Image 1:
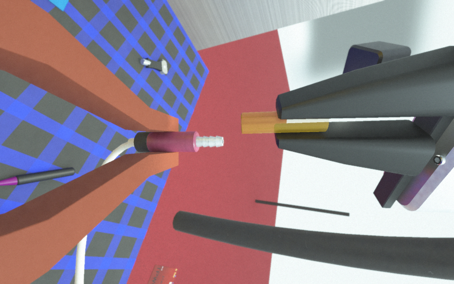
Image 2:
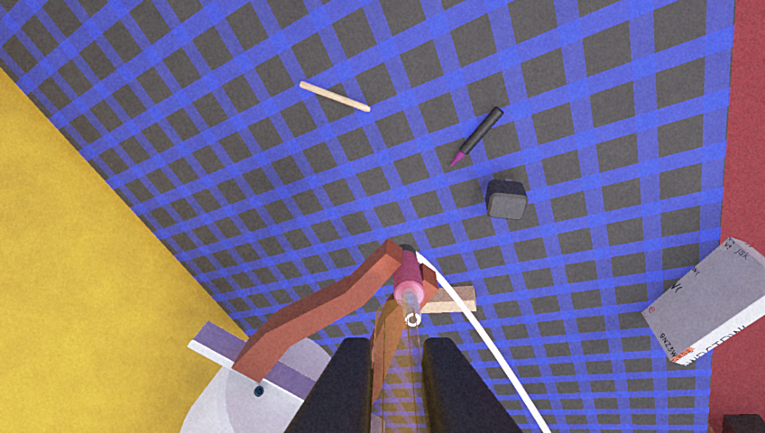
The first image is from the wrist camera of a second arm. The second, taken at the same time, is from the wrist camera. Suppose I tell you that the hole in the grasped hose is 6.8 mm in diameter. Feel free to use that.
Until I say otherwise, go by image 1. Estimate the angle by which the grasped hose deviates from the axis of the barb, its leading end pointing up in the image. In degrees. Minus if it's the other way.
-1

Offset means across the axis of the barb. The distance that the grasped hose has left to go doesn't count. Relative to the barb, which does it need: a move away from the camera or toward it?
toward

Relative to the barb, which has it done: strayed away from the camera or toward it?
away
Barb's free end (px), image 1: (222, 141)
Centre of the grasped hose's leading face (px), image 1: (241, 123)
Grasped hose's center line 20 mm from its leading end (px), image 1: (277, 122)
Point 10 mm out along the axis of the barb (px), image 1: (240, 141)
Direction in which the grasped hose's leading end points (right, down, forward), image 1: [-0.99, 0.02, 0.15]
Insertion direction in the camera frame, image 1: [-0.99, 0.01, 0.14]
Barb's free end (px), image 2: (412, 319)
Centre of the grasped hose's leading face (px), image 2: (395, 316)
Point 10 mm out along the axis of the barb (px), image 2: (415, 340)
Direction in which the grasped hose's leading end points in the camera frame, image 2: [0.01, -0.29, 0.96]
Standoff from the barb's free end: 10.6 mm
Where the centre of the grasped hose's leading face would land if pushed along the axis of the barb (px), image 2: (394, 296)
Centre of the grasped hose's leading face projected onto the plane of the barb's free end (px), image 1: (223, 123)
